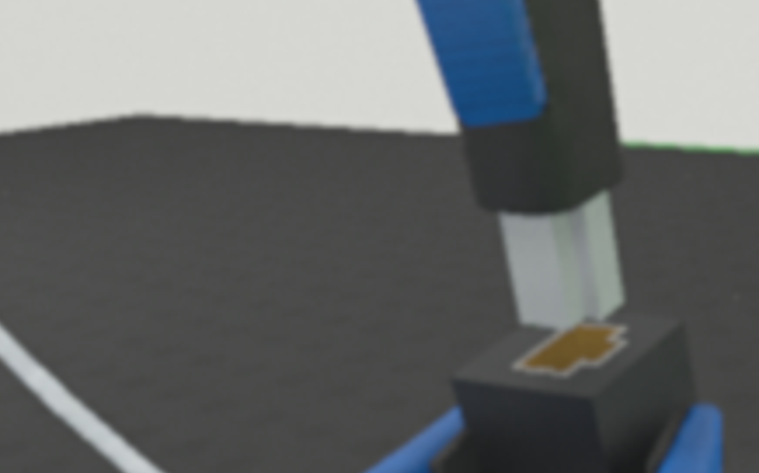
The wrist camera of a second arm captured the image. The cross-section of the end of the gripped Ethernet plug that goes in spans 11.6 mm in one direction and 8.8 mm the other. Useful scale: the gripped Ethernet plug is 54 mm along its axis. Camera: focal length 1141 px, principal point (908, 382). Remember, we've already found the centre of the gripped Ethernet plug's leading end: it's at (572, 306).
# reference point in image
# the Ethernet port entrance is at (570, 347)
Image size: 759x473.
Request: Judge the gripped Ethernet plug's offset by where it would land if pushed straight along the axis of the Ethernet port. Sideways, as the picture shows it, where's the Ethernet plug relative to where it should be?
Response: Too far right
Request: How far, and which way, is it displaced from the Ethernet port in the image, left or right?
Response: 1.3 mm right
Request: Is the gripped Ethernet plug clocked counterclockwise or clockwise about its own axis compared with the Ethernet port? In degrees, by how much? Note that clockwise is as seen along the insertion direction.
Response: 3° counterclockwise
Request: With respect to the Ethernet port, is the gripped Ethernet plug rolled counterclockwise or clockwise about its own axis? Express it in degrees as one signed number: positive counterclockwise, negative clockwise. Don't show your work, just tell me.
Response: +3
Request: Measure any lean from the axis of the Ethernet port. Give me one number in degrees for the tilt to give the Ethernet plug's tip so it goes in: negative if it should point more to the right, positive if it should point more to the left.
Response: -2°
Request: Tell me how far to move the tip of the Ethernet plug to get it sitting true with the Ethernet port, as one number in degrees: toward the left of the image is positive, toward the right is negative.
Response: -2°
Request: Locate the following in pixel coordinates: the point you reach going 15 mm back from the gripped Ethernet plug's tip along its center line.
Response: (552, 189)
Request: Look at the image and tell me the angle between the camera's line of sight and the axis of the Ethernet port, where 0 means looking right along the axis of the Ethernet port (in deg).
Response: 65
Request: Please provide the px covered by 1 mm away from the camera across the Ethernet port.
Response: 3.4
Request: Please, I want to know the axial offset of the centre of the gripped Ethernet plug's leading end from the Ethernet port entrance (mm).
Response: 5.8
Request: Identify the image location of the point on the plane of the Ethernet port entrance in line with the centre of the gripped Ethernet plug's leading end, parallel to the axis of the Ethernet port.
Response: (582, 348)
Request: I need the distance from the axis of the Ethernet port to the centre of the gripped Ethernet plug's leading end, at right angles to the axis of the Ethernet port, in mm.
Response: 1.7
